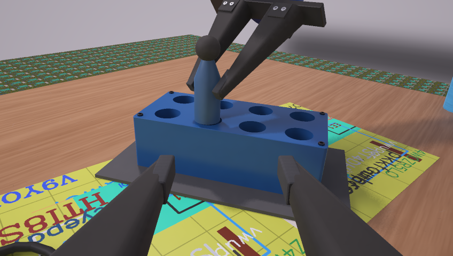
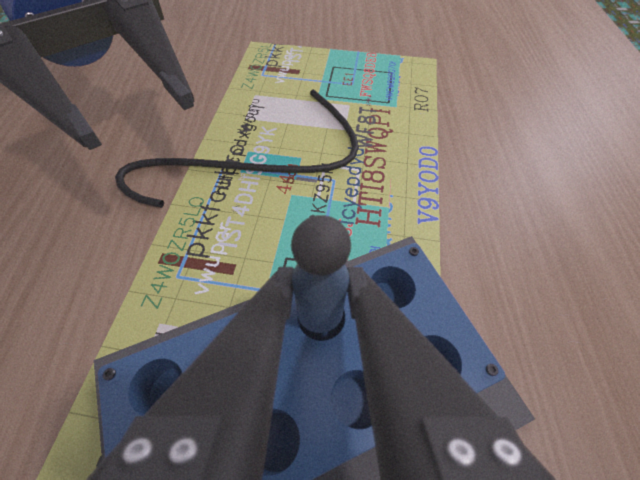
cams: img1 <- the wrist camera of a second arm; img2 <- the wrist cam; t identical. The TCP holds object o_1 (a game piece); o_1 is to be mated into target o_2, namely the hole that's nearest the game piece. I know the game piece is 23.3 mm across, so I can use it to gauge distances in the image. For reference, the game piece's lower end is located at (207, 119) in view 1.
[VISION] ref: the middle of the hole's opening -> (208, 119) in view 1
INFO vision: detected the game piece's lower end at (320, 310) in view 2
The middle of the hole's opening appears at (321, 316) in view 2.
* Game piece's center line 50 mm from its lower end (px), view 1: (207, 65)
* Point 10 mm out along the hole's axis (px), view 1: (208, 109)
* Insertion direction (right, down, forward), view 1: [-0.04, 0.90, 0.43]
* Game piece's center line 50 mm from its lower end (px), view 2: (320, 264)
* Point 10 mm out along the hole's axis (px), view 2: (321, 309)
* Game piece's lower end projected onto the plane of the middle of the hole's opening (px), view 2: (320, 310)
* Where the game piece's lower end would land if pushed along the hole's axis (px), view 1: (207, 120)
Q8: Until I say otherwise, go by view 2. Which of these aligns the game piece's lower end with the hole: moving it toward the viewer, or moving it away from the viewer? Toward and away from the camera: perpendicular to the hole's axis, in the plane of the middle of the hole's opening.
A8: Toward
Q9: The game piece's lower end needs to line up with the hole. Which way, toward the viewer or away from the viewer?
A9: Toward
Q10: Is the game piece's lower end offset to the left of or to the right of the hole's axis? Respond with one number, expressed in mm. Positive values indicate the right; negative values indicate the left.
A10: -0.8
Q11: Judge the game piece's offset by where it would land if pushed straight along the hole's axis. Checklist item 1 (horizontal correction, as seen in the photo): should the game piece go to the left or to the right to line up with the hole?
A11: Right
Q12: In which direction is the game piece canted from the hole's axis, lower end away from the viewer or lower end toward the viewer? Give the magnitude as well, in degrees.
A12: 0 deg
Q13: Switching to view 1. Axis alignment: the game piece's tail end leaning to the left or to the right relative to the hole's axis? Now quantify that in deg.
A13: 0 deg
